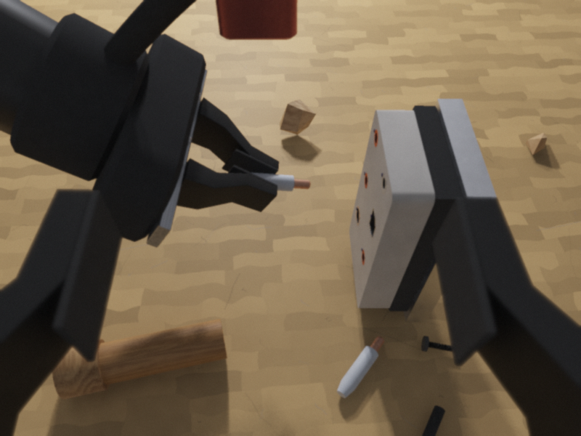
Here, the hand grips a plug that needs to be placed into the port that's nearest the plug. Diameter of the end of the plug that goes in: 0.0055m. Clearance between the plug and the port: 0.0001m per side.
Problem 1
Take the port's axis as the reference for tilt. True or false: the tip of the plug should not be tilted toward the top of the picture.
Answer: False

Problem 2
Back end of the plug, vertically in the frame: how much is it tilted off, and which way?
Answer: 3°, up

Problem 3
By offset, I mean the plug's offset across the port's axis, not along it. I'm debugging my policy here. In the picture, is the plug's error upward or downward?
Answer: Downward

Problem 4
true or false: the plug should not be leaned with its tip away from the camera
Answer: true
